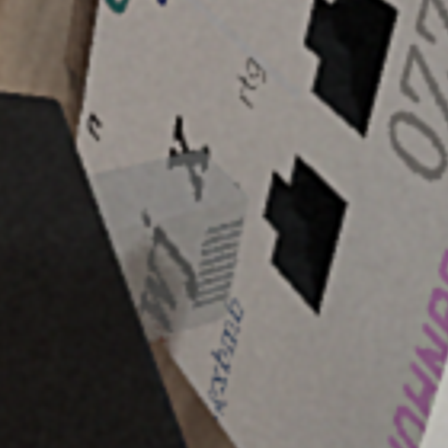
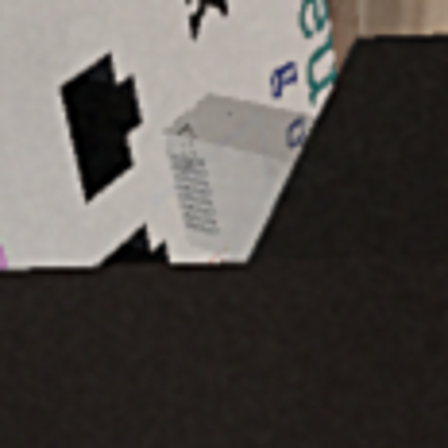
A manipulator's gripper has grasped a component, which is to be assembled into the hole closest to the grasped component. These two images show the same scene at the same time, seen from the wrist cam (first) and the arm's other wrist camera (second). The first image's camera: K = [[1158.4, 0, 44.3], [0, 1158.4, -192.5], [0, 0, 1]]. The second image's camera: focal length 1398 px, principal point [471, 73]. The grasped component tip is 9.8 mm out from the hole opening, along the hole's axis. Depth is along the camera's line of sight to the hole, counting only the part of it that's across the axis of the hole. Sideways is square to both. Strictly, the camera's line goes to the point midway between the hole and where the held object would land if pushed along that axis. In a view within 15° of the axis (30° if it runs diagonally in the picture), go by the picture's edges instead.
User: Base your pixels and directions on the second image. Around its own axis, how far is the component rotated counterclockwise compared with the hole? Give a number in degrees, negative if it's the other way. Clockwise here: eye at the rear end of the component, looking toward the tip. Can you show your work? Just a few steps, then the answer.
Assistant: Across its tip, its midline runs from [184, 111] to [207, 223]
Matched to the hole, that would run from [185, 110] to [206, 224]
So it's rolled about 2° counterclockwise
So: 2
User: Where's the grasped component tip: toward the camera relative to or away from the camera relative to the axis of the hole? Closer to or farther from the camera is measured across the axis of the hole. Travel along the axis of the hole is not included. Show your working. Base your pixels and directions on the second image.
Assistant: The second image: tip at [196, 168], hole at [98, 128]
The first image: tip at [216, 232], hole at [307, 234]
Let g be the gap along the axis, d the offset away from the second image's camera, and s the offset downward in the second image
s ≈ 1.6 mm
In the second image it looks 8.8 mm out along the axis: 0.78 g + 0.62 d = 8.8
In the first image it looks -1.9 mm across the axis (down is positive): -1.0 d - 0.09 s = -1.9
Solving: g = 9.9 mm, d = 1.8 mm
So: Away
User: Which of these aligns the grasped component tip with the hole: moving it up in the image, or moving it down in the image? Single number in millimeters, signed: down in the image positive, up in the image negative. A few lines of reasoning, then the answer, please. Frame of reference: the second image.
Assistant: Tip at [196, 168], hole at [98, 128]
Gap along the axis ≈ 9.8 mm
Pushed straight in, it lands at [106, 148]
Its miss has a component of 18.1 px down in the image
Scale that way ≈ 11.37 px/mm
Offset = 18.1 / 11.37 = 1.6 mm
So: -1.6
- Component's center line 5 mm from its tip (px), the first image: [165, 245]
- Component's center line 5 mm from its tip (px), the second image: [243, 180]
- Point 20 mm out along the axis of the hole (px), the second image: [290, 170]
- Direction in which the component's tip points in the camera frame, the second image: [-0.89, -0.17, 0.43]
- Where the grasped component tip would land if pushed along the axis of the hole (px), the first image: [309, 208]
